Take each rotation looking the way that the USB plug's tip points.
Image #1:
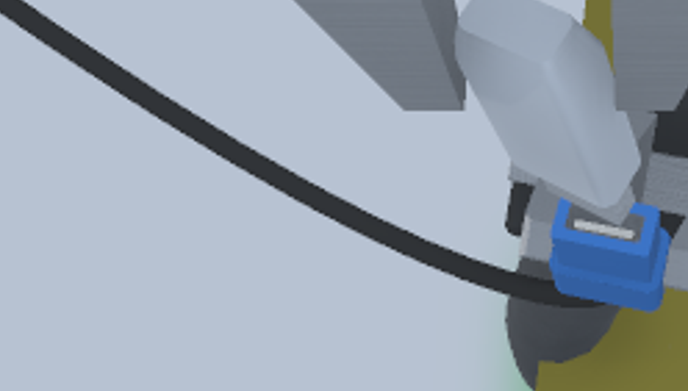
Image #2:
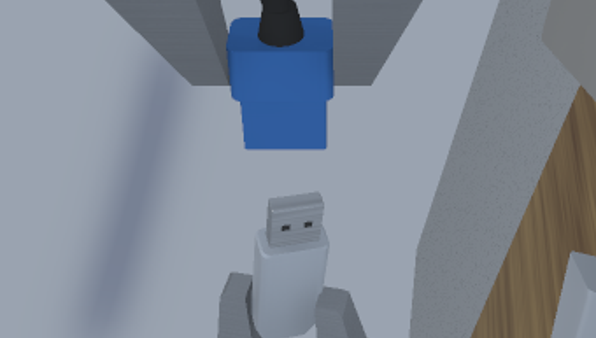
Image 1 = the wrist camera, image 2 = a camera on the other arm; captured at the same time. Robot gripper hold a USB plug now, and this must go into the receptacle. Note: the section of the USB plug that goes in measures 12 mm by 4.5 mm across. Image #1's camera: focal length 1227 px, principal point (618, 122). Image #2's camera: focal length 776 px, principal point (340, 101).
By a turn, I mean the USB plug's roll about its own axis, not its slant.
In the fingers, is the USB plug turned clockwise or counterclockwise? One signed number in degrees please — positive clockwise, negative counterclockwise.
30
